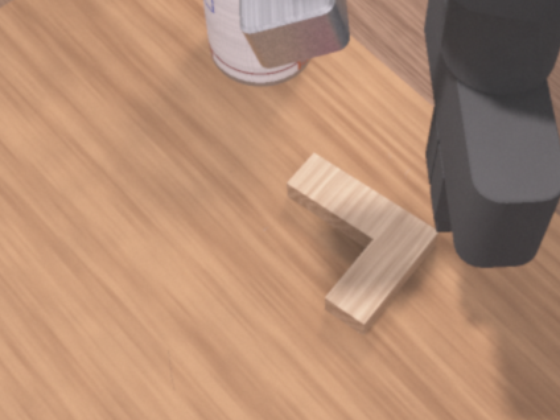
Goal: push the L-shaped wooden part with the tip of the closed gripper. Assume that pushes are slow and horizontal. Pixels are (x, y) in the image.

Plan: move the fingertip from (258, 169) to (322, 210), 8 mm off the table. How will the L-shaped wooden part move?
It slides along with almost no turn.
